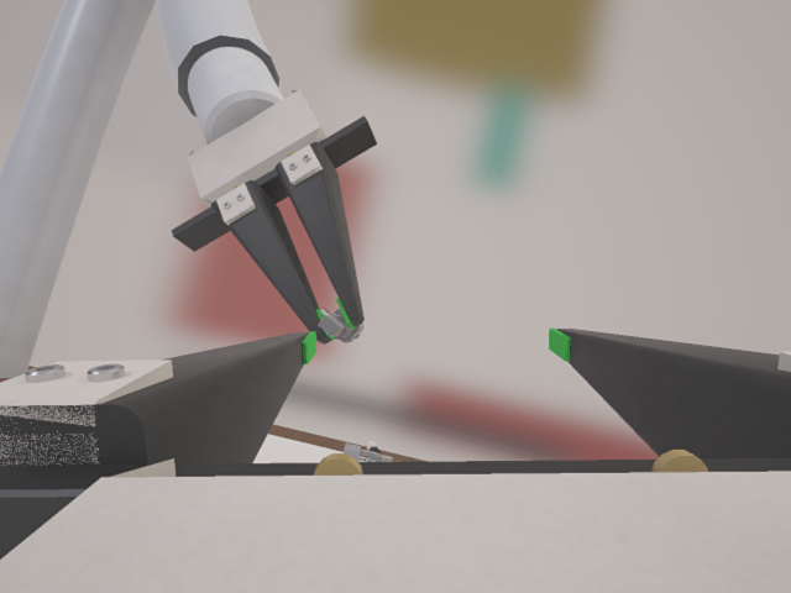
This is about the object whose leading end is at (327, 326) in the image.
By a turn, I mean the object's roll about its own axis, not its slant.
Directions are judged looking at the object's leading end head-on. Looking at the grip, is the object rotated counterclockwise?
yes

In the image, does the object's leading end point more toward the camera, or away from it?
toward

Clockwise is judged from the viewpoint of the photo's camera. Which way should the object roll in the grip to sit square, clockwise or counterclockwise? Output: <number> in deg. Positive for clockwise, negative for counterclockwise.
20

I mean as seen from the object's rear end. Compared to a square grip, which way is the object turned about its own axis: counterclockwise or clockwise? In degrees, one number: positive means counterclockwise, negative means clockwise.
-20

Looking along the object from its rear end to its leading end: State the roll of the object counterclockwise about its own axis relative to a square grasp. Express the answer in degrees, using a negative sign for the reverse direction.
-20
